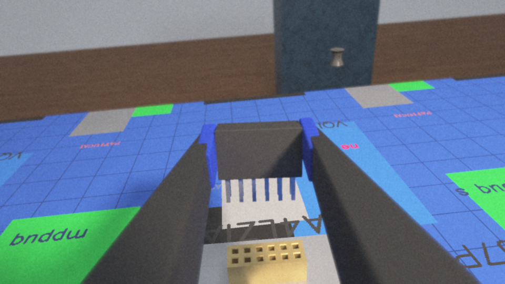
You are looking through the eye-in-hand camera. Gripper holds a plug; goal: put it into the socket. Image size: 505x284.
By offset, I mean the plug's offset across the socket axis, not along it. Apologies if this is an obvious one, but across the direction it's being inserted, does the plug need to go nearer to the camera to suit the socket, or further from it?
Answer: nearer

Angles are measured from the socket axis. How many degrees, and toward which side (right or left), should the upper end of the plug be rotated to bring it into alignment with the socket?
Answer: 2° to the left

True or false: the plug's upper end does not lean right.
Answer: false

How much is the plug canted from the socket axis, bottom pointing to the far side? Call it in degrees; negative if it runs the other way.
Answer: -11

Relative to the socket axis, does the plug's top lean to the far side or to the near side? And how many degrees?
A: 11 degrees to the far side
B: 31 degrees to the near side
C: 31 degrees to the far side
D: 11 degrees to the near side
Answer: A
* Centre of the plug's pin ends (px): (260, 197)
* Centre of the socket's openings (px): (265, 253)
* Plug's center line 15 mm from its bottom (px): (259, 162)
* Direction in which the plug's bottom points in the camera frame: [0.04, 0.95, 0.30]
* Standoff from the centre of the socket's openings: 2.3 cm
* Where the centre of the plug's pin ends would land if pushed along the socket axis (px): (263, 239)
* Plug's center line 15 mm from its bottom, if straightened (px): (258, 166)
